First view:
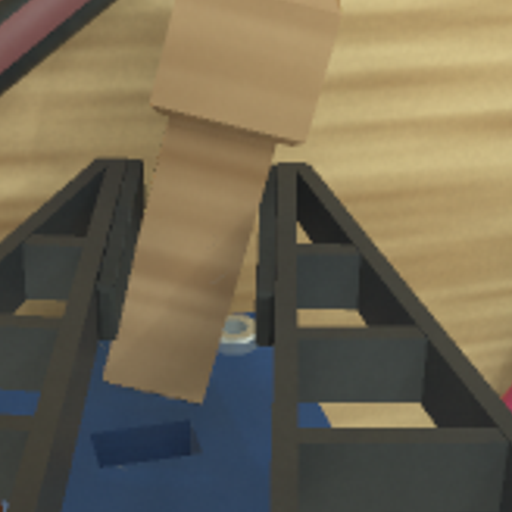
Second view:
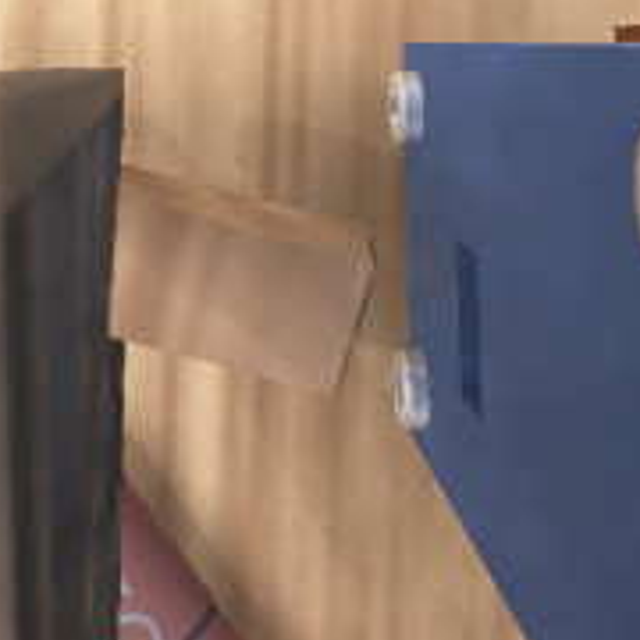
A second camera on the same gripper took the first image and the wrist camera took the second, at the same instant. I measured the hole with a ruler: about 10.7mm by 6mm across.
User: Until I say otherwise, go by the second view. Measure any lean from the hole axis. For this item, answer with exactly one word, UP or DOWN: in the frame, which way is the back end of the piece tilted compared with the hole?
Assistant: UP

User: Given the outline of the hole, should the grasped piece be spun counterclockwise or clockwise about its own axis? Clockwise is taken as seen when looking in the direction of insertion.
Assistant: counterclockwise
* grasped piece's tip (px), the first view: (153, 382)
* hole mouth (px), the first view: (145, 443)
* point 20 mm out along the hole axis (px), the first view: (140, 280)
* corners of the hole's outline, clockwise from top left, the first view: (89, 433), (189, 419), (203, 453), (99, 467)
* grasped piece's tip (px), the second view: (356, 311)
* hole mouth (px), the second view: (468, 327)
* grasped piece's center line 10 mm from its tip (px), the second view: (216, 274)
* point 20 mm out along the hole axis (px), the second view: (178, 326)
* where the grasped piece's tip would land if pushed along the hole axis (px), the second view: (468, 311)
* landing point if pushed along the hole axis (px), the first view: (155, 441)
